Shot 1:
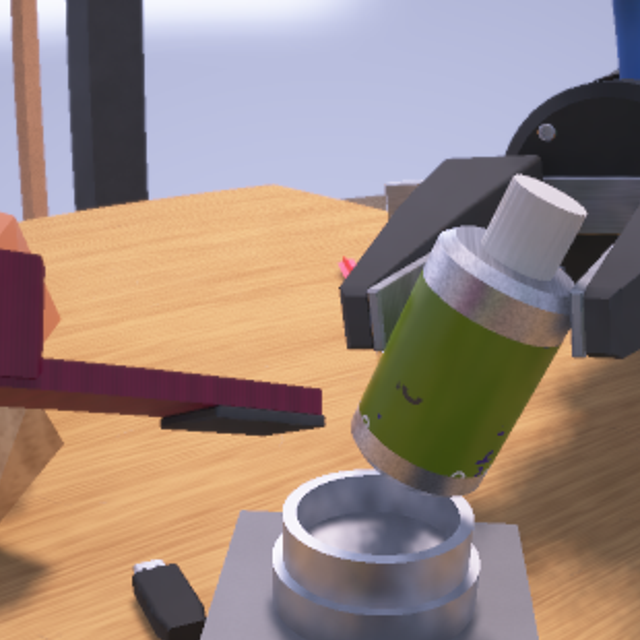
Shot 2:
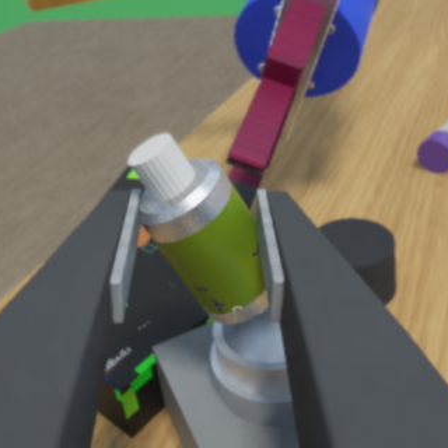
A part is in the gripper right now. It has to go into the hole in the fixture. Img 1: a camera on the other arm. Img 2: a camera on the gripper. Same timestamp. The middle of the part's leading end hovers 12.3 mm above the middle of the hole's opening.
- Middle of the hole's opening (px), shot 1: [378, 512]
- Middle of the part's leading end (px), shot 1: [412, 457]
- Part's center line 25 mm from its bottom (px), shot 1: [474, 340]
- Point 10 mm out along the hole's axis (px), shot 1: [380, 463]
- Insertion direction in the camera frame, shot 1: [-0.02, 0.85, 0.53]
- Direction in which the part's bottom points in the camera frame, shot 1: [-0.36, 0.71, 0.60]
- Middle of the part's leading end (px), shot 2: [248, 292]
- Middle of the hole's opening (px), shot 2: [272, 322]
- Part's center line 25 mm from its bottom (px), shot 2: [204, 228]
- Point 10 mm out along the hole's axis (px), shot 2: [269, 295]
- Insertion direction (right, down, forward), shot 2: [0.12, 0.92, 0.36]
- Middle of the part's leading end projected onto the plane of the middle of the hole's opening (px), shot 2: [253, 326]
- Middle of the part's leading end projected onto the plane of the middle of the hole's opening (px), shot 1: [408, 518]

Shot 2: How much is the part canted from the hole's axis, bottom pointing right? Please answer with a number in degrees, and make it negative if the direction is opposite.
+22

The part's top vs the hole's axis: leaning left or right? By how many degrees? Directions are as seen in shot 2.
22° left

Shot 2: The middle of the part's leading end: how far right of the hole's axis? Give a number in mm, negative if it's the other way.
-5.8

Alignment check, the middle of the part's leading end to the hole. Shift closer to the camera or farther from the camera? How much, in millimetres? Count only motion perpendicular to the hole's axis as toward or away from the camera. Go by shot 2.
0.3 mm farther

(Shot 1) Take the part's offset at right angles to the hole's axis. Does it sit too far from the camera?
No.

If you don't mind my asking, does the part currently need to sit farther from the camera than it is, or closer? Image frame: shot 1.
farther
